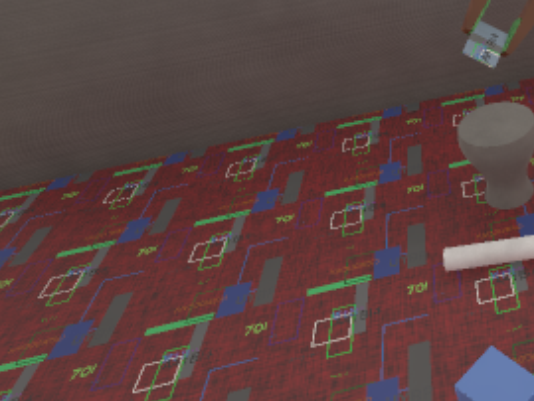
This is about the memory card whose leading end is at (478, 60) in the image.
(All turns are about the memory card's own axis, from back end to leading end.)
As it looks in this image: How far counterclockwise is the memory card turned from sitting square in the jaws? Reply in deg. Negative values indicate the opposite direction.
8
